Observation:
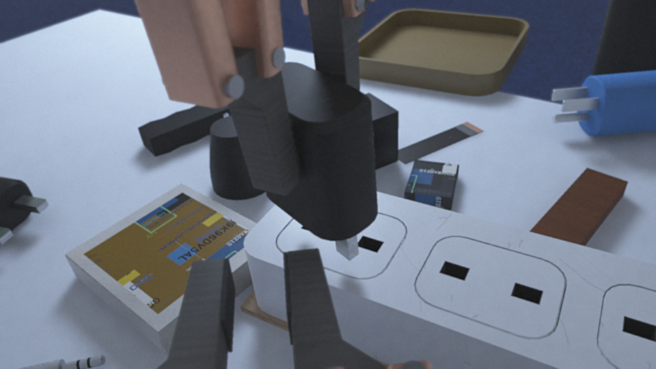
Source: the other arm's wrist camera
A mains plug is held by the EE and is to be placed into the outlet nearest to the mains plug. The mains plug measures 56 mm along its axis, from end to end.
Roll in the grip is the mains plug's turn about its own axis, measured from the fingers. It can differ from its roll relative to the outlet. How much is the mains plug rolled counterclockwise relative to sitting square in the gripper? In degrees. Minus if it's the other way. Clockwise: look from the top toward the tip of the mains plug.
-21
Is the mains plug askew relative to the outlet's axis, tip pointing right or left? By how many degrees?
Right, 2°
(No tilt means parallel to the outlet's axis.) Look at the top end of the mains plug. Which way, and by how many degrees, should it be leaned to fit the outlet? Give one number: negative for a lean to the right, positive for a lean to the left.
-2°
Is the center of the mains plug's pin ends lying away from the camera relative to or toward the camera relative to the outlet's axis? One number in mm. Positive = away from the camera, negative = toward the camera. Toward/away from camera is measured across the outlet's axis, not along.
-5.6
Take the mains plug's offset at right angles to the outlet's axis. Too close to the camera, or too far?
Too close.
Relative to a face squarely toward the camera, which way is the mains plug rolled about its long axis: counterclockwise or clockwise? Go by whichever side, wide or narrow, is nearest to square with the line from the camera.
Counterclockwise
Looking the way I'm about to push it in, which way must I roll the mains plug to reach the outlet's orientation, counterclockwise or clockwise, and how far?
Counterclockwise, 21°.
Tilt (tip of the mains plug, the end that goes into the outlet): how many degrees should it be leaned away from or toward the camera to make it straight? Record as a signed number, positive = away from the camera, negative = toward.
-4°
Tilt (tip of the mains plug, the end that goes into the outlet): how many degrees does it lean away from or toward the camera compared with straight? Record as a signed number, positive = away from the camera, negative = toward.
4°
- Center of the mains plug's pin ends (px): (325, 236)
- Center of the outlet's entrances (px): (341, 235)
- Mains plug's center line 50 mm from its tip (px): (305, 109)
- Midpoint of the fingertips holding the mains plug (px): (311, 149)
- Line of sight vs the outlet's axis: 48°
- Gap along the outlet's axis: 5.0 mm
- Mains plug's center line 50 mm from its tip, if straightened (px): (312, 102)
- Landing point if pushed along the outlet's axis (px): (326, 247)
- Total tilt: 5°
